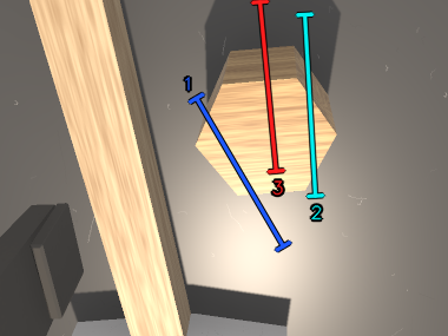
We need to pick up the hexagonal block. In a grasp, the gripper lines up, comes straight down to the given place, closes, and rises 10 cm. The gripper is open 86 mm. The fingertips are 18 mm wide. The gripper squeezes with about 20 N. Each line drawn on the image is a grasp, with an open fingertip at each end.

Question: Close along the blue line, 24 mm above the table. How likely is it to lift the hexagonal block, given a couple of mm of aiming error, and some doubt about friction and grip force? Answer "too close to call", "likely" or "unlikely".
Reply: unlikely
